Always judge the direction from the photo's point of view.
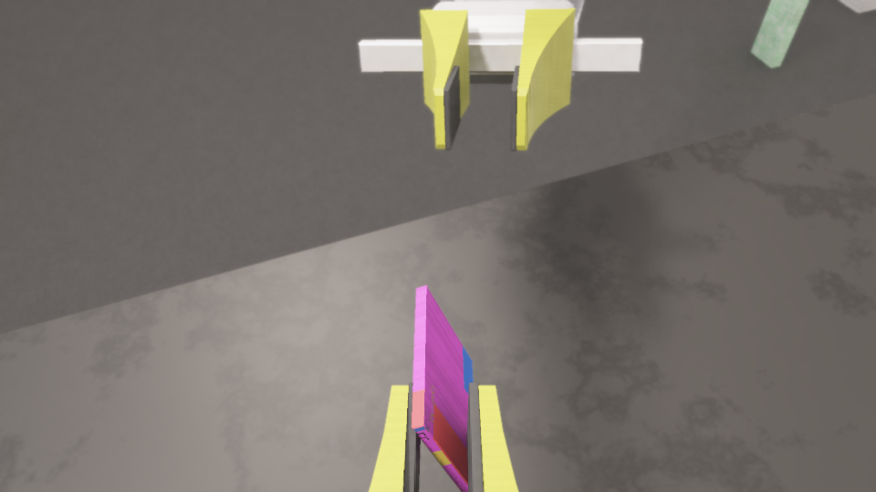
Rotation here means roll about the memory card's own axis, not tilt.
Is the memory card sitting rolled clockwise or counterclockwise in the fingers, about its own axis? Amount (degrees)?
Counterclockwise, 23 degrees
